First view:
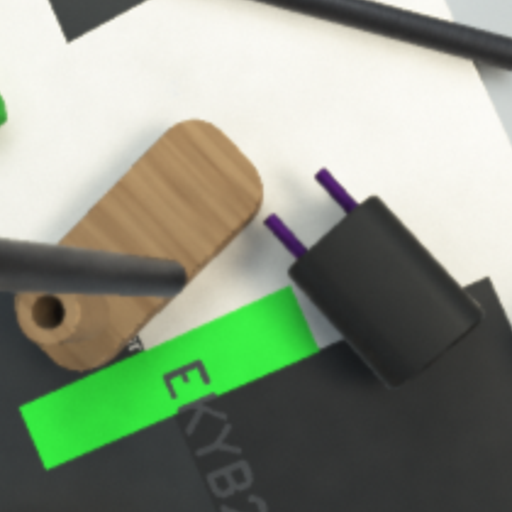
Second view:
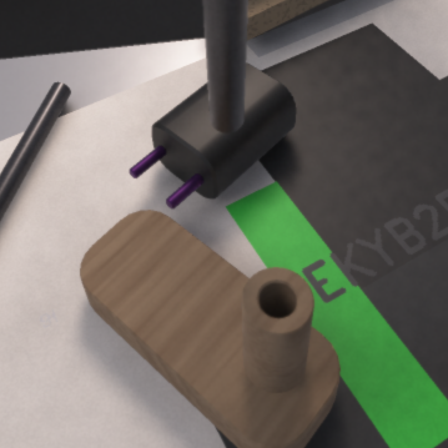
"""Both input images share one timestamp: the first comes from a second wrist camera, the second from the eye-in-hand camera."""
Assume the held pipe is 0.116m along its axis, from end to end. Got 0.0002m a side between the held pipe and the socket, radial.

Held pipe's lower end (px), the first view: (169, 278)
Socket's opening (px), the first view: (47, 312)
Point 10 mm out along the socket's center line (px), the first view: (35, 312)
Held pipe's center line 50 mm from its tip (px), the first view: (60, 269)
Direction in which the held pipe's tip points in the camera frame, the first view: [0.43, -0.05, 0.90]
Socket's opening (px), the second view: (277, 299)
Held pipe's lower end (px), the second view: (226, 117)
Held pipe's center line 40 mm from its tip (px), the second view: (225, 22)
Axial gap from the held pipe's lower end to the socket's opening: 24.9 mm
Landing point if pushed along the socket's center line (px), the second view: (229, 177)
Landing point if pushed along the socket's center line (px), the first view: (185, 281)
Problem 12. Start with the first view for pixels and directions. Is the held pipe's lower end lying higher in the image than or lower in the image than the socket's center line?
Higher
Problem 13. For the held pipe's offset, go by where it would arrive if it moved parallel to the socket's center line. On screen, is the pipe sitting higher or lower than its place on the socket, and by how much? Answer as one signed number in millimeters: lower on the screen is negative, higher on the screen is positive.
+7.9 mm
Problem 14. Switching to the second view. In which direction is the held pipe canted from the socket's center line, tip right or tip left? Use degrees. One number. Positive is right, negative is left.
-2
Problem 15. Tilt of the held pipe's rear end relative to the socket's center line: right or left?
Right
